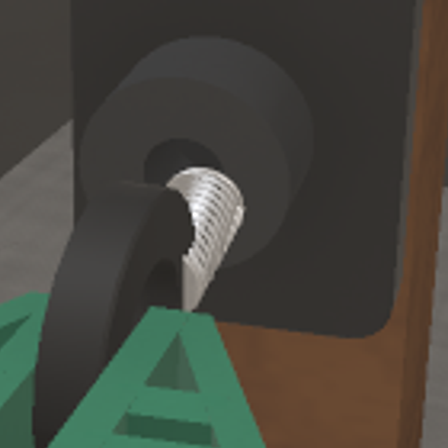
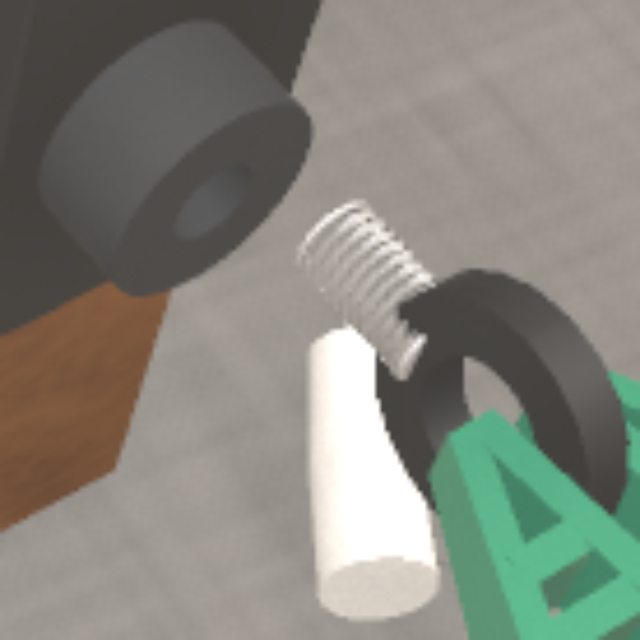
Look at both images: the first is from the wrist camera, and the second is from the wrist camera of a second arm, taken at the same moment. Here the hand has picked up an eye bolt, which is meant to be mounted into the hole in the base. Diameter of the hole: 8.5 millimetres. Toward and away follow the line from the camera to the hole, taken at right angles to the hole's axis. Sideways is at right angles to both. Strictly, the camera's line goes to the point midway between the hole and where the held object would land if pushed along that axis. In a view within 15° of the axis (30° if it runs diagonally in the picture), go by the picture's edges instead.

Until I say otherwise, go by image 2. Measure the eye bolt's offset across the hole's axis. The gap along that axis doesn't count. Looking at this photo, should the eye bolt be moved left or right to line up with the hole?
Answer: It should be moved left.

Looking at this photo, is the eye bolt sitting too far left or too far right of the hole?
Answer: It's sitting too far right.
